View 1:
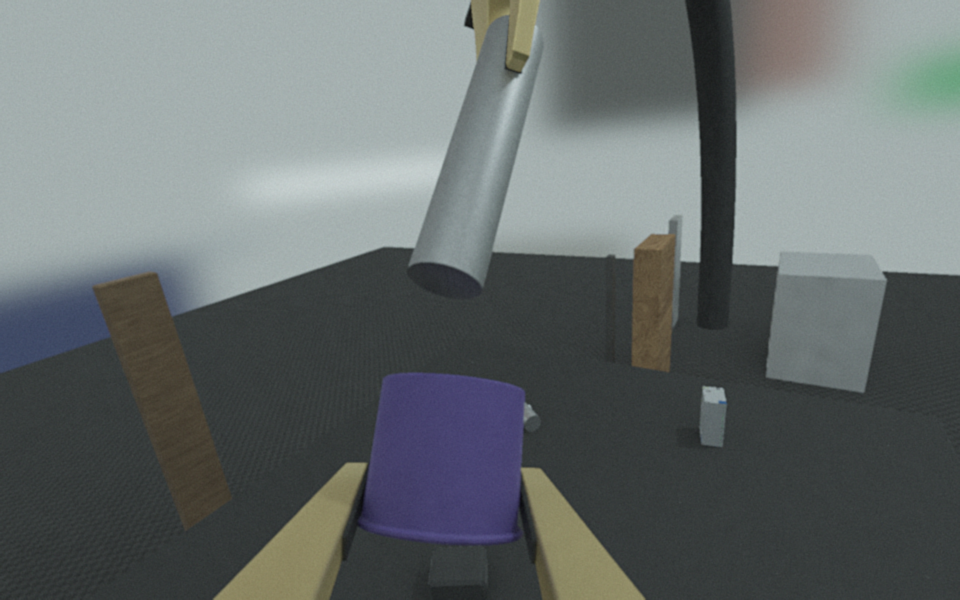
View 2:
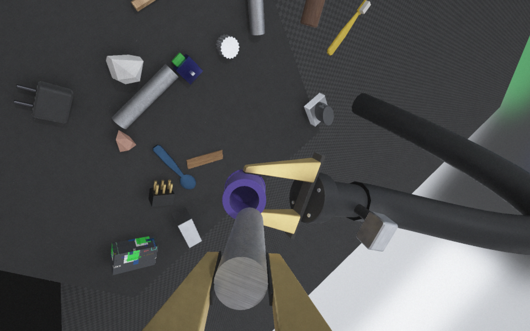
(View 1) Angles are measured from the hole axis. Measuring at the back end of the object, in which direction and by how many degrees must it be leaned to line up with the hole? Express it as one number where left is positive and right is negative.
+8.4°
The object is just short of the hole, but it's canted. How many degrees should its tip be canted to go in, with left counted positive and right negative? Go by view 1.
-8.4°
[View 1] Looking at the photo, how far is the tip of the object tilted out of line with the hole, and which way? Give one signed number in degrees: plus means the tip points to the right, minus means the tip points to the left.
-8.4°
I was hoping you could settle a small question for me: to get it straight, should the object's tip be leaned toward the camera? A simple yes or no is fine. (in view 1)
No
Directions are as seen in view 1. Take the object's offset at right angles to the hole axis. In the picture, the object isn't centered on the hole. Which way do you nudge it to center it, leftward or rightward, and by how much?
Rightward, 6.5 mm
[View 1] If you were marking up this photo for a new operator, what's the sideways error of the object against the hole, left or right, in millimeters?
Left, 6.5 mm
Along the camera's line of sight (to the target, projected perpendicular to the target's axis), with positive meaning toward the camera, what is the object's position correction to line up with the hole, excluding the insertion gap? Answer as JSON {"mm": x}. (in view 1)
{"mm": -7.1}
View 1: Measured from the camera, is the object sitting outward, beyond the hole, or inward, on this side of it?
Inward
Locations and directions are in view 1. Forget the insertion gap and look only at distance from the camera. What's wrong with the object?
Too close to the camera.
